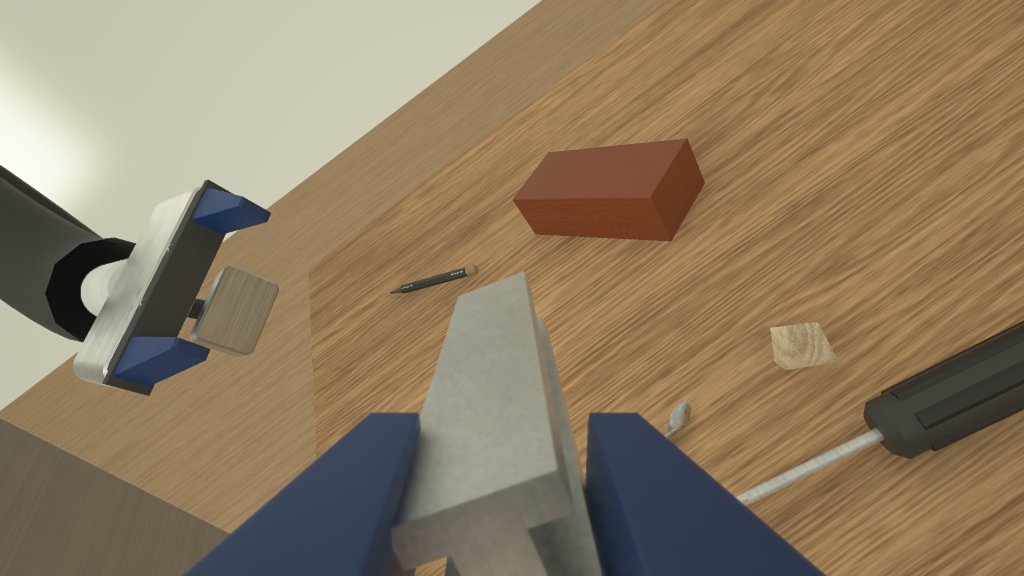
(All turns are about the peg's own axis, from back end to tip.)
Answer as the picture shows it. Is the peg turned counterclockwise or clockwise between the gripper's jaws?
Counterclockwise
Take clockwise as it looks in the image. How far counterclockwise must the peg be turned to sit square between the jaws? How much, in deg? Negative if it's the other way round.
-22
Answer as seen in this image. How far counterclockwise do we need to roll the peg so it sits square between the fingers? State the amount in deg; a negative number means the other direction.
-22
